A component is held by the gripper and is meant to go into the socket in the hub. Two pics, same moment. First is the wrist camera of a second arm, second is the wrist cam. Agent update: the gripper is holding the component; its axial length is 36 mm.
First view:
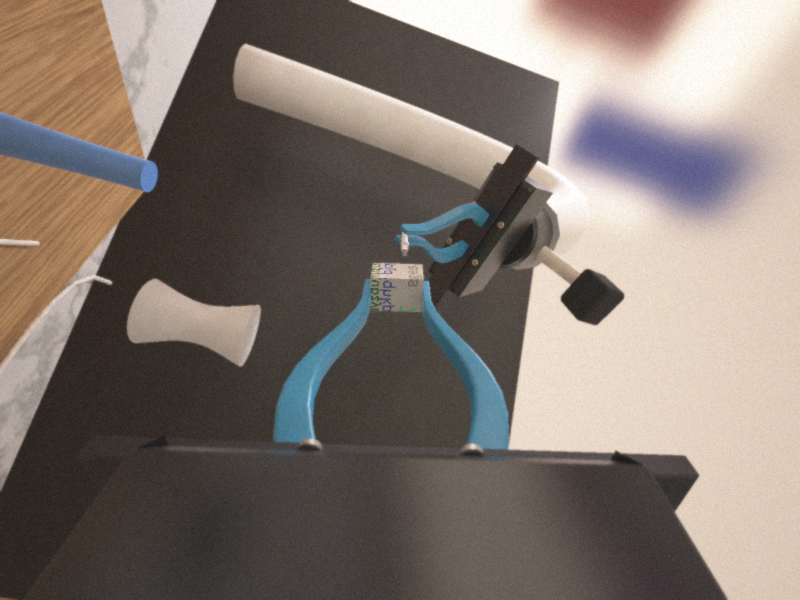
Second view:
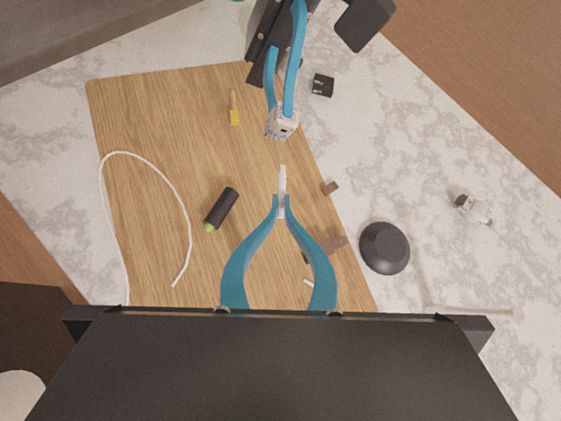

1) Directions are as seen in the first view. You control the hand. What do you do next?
It's lined up and straight, so guide it straight in.

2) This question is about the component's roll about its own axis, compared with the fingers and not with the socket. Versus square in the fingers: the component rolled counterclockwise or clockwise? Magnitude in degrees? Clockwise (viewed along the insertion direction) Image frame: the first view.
Unclear from this view: probably between 35° clockwise and 3° clockwise. I'd look again from closer, or from another side.
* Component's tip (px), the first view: [404, 252]
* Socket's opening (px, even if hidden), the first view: [404, 276]
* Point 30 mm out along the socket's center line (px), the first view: [404, 250]
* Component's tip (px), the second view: [282, 165]
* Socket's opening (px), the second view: [283, 130]
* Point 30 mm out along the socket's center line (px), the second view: [282, 169]
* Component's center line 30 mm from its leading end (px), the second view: [280, 208]
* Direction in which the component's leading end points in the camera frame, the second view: [0.04, -0.94, 0.34]
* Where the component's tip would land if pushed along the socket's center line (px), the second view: [283, 130]
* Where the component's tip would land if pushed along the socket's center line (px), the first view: [404, 276]
